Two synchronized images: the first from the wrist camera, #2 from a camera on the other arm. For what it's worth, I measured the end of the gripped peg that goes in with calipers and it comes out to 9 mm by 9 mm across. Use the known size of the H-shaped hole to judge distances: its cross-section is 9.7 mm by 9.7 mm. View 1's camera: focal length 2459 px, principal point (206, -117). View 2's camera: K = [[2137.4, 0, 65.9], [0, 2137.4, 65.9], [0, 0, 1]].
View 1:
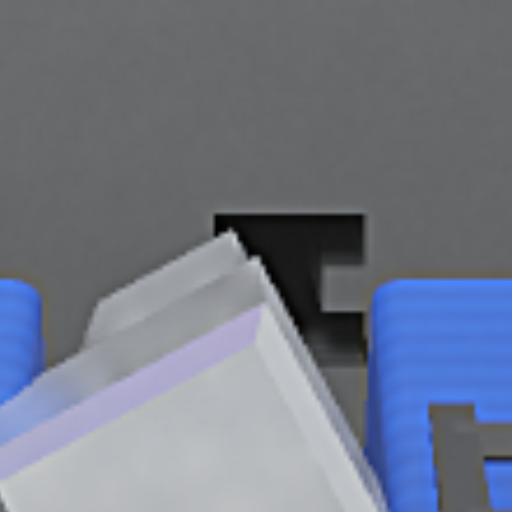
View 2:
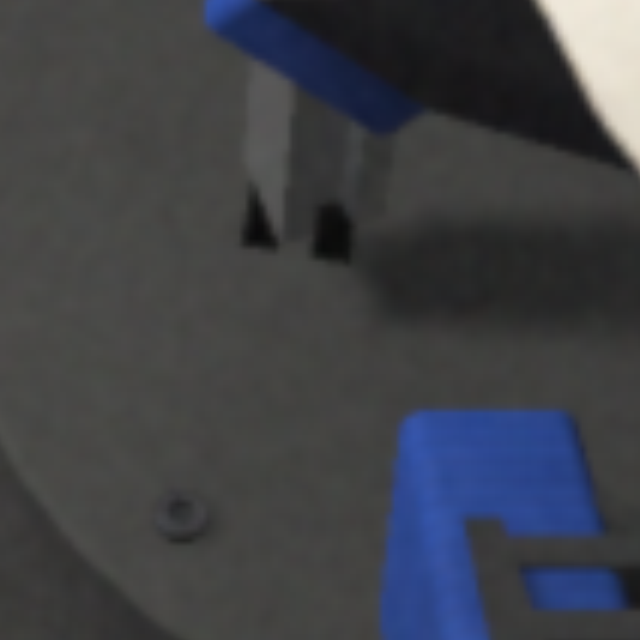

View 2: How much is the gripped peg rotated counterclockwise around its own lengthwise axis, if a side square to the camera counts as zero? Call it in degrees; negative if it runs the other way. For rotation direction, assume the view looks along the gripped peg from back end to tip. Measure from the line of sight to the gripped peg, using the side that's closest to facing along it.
25

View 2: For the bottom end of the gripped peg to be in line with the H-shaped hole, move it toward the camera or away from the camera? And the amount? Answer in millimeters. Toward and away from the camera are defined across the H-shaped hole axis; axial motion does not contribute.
5.7 mm away

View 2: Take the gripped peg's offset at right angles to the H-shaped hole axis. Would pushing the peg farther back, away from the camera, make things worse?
No

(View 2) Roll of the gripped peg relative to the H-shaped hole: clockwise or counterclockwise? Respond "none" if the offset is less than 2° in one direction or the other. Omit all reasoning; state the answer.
Counterclockwise

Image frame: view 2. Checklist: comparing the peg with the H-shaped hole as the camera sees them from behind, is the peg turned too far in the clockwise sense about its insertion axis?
No

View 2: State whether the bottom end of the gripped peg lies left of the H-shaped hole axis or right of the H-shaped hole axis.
Right

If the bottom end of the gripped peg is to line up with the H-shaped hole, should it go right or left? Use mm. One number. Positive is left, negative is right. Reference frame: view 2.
0.8

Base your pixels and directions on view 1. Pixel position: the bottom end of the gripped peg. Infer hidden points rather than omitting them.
(201, 331)

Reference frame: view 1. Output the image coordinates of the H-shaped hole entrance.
(290, 290)

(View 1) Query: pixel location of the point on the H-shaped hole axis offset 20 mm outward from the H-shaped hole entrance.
(302, 339)

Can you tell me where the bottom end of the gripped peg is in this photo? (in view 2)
(313, 193)

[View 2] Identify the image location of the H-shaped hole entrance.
(301, 210)

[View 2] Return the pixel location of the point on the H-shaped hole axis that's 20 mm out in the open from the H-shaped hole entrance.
(320, 69)

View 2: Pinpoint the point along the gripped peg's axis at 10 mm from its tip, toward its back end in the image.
(320, 120)

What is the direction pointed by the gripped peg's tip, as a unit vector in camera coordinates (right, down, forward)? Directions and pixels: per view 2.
[0.03, 0.63, 0.77]

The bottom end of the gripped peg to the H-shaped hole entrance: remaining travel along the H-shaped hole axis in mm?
10.7 mm

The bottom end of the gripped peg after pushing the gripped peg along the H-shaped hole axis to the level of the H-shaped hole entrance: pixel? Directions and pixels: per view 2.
(303, 264)

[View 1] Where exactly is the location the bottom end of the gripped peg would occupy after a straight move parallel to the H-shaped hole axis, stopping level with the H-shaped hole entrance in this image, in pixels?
(202, 305)

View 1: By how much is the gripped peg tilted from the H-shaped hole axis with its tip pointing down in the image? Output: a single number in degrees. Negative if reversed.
1

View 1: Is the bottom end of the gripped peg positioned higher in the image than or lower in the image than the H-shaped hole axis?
Lower

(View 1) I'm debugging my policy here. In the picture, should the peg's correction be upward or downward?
Upward
